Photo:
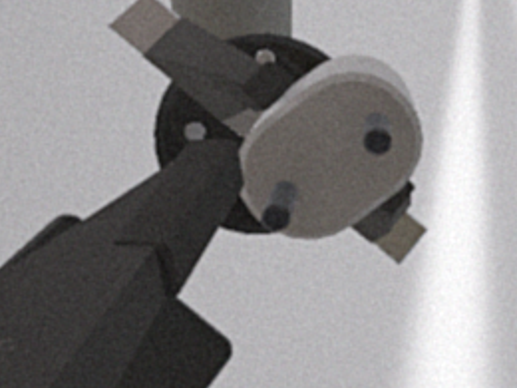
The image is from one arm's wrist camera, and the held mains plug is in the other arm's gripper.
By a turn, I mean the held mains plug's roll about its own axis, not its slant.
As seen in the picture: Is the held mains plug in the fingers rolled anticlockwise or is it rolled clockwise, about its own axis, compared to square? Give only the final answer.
clockwise
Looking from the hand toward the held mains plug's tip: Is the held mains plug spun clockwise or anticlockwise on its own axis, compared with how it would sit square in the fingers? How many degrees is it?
anticlockwise, 9 deg
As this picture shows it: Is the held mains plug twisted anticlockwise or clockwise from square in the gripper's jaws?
clockwise
